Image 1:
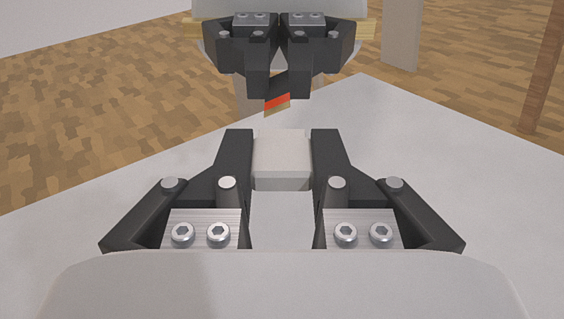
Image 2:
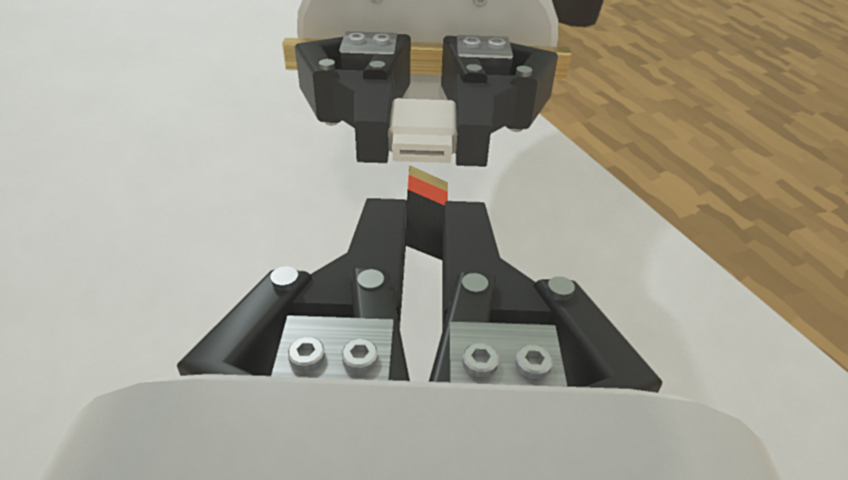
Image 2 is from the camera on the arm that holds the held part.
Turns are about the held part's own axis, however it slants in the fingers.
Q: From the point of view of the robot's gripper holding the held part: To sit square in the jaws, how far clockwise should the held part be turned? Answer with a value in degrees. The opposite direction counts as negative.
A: -26
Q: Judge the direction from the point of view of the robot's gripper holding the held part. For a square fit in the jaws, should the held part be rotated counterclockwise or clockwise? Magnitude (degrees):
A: 26° counterclockwise
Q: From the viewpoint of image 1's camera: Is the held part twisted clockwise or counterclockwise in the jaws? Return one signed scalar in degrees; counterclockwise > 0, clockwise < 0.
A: 26
